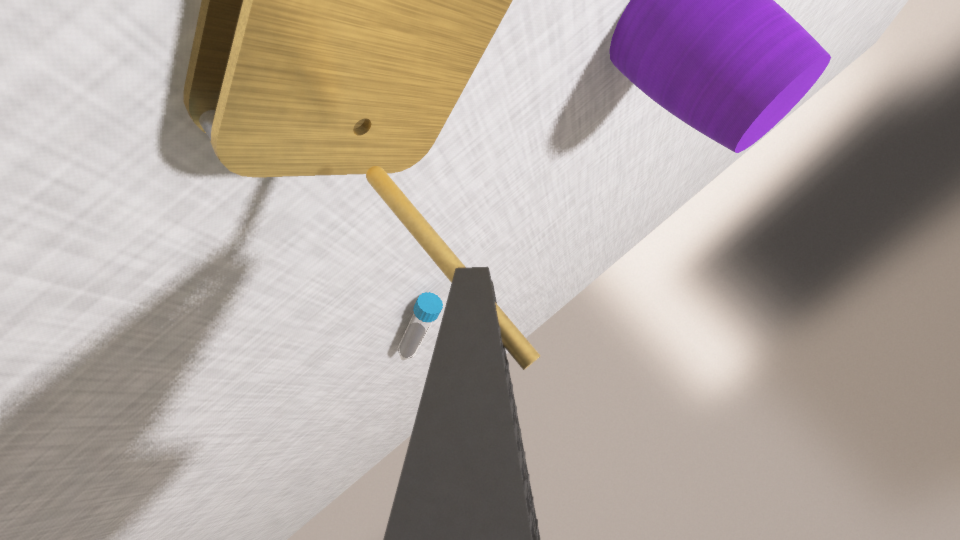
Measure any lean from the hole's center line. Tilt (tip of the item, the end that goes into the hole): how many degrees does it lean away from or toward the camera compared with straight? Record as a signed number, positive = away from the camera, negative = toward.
-6°
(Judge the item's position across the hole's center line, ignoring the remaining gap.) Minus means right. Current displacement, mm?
5.1 mm
